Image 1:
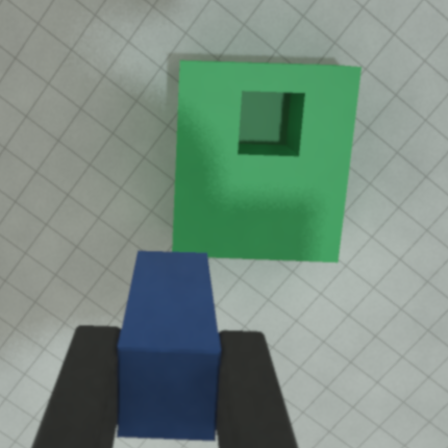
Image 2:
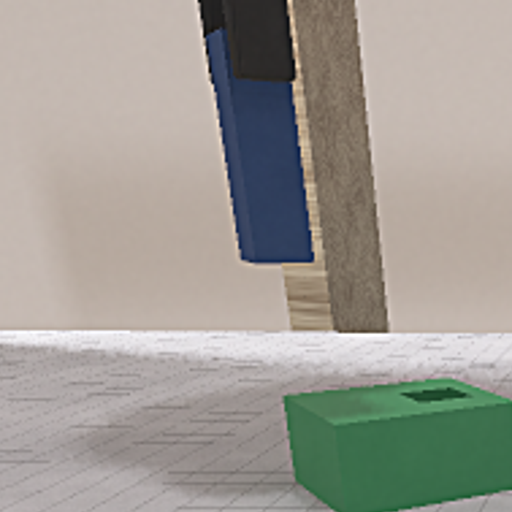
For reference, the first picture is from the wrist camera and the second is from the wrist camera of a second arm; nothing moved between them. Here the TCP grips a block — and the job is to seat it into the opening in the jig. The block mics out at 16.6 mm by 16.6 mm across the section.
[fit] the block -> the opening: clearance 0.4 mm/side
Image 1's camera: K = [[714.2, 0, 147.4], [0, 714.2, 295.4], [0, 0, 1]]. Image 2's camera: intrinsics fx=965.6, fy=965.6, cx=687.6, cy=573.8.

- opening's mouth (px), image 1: (270, 124)
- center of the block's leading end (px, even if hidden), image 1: (171, 284)
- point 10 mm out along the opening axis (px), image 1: (275, 127)
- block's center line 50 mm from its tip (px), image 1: (168, 371)
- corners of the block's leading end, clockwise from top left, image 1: (139, 251), (205, 253), (202, 315), (138, 313)
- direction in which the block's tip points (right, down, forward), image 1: [0.04, -0.32, 0.95]
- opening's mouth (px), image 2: (436, 394)
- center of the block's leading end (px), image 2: (277, 261)
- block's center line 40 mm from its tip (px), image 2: (256, 112)
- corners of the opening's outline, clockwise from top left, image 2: (398, 393), (450, 387), (473, 396), (420, 402)
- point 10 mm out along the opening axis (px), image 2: (433, 362)
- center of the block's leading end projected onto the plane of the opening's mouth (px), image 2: (296, 393)
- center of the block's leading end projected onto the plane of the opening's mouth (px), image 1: (172, 242)
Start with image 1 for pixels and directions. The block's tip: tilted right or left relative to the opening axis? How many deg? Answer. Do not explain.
0 degrees
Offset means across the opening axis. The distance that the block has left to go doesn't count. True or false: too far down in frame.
True
